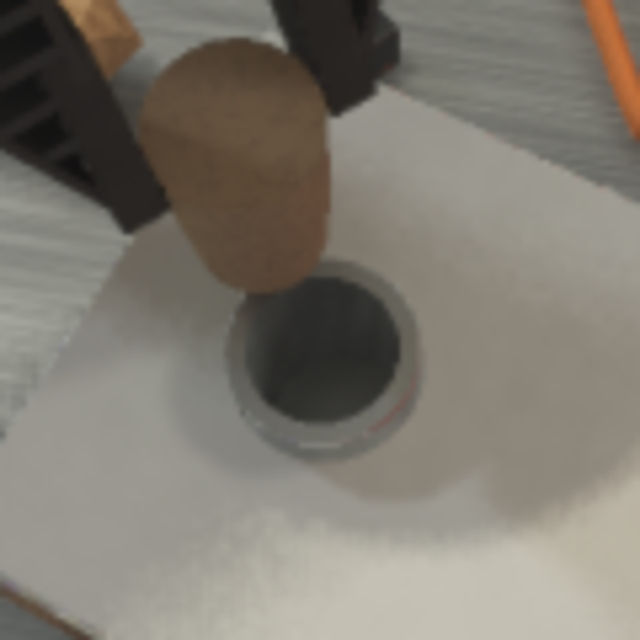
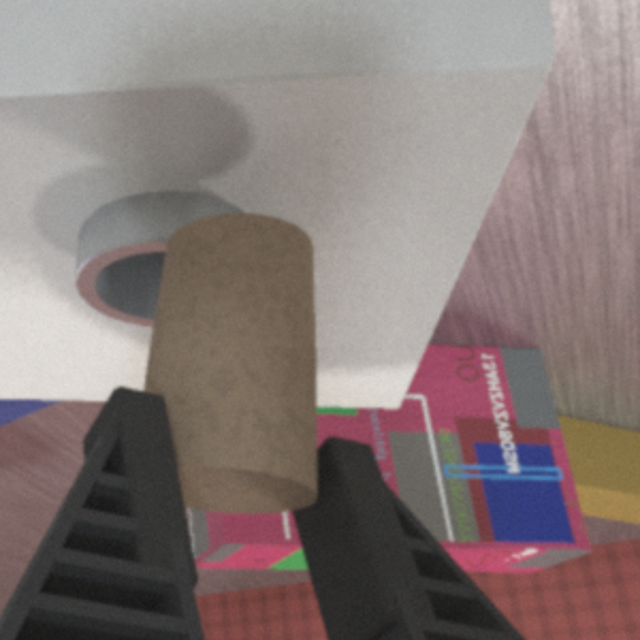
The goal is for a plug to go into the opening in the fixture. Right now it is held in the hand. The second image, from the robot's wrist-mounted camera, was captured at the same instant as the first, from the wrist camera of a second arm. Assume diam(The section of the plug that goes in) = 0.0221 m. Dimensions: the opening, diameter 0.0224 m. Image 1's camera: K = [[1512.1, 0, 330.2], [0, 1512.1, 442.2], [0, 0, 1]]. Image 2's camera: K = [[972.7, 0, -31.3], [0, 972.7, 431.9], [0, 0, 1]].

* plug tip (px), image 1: (261, 229)
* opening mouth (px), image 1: (321, 349)
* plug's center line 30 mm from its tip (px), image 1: (237, 142)
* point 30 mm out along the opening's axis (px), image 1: (300, 267)
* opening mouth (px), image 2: (165, 288)
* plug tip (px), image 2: (238, 249)
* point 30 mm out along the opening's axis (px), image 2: (153, 466)
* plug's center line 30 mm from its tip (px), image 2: (224, 454)
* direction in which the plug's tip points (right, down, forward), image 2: [0.14, -0.95, 0.28]
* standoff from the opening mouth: 2.8 mm
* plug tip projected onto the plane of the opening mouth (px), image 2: (239, 231)
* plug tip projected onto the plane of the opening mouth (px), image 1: (263, 237)
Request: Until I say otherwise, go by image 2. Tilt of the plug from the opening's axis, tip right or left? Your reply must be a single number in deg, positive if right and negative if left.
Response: 2
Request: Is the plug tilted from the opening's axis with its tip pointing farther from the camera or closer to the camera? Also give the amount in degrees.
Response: closer, 3 degrees
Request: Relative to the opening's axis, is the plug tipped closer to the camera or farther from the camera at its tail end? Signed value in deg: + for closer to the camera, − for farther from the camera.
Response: -3
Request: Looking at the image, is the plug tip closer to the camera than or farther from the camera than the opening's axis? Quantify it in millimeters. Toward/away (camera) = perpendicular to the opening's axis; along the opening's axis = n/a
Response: closer, 16.8 mm
